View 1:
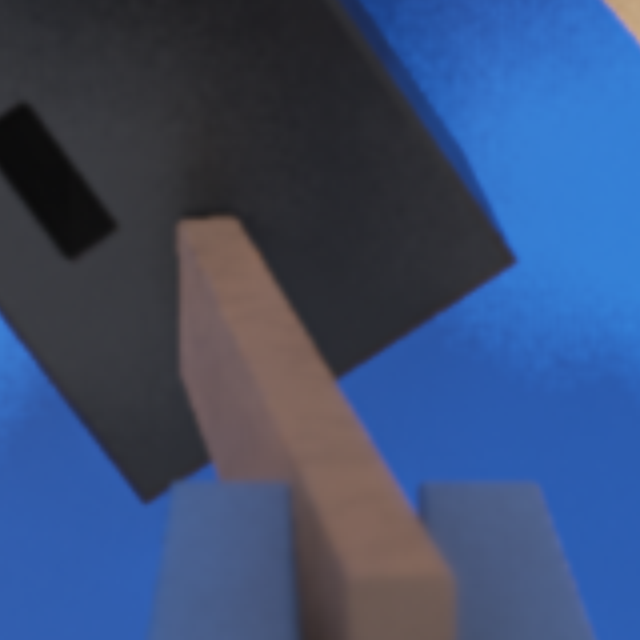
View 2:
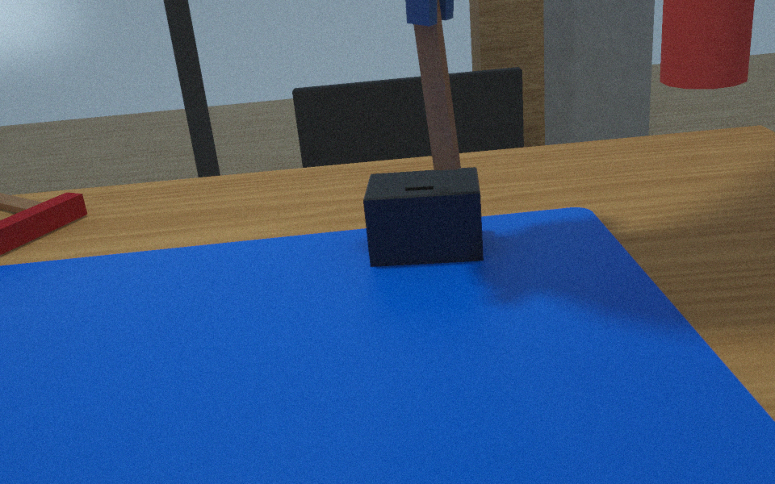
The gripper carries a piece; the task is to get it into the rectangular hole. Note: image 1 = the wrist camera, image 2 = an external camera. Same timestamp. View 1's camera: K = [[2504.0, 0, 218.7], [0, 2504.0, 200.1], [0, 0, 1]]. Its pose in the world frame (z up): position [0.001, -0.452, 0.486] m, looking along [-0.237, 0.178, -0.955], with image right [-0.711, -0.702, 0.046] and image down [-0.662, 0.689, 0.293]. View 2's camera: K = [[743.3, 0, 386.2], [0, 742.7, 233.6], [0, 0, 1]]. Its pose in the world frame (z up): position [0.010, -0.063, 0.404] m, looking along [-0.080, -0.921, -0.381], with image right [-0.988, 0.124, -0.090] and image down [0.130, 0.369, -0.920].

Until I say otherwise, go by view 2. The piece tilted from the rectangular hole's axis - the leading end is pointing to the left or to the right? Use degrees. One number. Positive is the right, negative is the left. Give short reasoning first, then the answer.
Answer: Leading end at [447, 168]
50 mm back along its center line: [433, 66]
If it were straight, that would be at [440, 66]
The difference has a component of 7.3 px to the left
At about 2.13 px/mm, that's 7.3 / 2.13 = 3.4 mm
Its rear end leans asin(3.4 / 50) = 4° that way, so its leading end points to the right
So: 4

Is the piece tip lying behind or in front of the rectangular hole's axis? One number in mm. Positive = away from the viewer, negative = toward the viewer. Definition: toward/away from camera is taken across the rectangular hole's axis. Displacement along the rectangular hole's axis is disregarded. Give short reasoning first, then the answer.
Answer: View 2: leading end at [447, 168], rectangular hole at [419, 188]
View 1: leading end at [209, 298], rectangular hole at [46, 184]
Let g be the gap along the axis, d the offset away from view 2's camera, and s the offset to the right in view 2
s ≈ 14.4 mm
In view 2 it looks 8.5 mm out along the axis: 0.94 g + 0.33 d - 0.01 s = 8.5
In view 1 it looks 14.1 mm across the axis (right is positive): 0.75 d + 0.66 s = 14.1
Solving: g = 7.0 mm, d = 6.1 mm
So: 6.1

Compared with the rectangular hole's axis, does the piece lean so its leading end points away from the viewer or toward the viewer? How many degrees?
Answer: 7 deg toward

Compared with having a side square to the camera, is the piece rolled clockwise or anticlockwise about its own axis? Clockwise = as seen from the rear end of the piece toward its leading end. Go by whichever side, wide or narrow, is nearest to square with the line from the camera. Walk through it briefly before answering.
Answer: Across its leading end, its midline runs from [436, 168] to [458, 168]
Square to the camera, that would run from [433, 170] to [460, 166]
So it's rolled about 36° clockwise
So: Clockwise

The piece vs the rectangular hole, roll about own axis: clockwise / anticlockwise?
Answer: Clockwise
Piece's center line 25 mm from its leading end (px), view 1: [243, 370]
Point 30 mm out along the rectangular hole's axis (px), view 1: [38, 302]
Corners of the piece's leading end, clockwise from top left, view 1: [178, 219], [239, 218], [240, 376], [180, 378]
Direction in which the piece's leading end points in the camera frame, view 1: [-0.10, -0.17, 0.98]
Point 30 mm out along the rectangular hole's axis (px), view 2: [414, 128]
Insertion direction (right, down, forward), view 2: [0.09, 0.92, 0.38]
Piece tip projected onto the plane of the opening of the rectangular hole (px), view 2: [448, 182]
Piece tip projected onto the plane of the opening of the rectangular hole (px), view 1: [206, 271]

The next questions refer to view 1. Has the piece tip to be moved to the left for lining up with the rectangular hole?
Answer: Yes

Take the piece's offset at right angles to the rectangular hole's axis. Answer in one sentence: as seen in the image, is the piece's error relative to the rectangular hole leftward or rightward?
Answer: Its error is rightward.

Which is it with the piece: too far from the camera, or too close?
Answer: Too far from the camera, 8.3 mm.

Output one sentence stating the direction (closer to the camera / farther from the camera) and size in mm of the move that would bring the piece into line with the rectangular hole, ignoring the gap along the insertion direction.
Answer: Move it 8.3 mm closer to the camera.
